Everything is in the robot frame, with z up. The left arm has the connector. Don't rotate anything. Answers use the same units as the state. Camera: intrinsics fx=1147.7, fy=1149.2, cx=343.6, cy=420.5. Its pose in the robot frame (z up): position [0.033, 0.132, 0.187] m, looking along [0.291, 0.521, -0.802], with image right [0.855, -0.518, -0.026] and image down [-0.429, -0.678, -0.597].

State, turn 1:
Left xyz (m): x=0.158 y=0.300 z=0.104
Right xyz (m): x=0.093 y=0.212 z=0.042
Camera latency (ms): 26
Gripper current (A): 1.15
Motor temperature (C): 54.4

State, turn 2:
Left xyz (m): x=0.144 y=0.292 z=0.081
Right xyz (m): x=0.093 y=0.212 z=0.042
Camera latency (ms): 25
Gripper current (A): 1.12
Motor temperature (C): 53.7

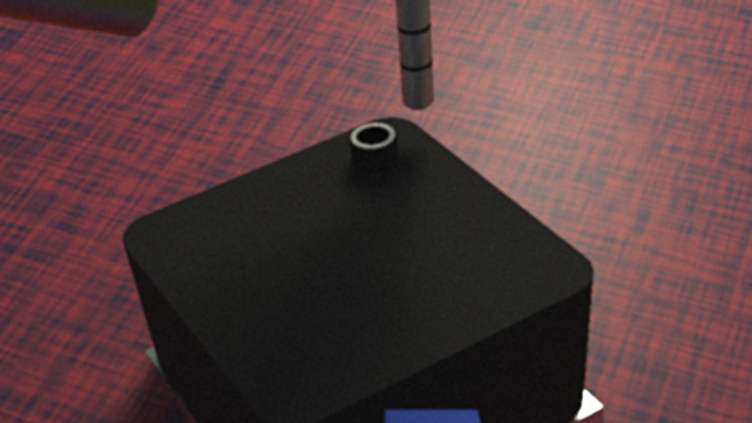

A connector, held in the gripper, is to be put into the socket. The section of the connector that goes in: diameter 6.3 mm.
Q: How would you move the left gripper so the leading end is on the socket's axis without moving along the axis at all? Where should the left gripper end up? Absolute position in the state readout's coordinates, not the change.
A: x=0.132 y=0.290 z=0.081
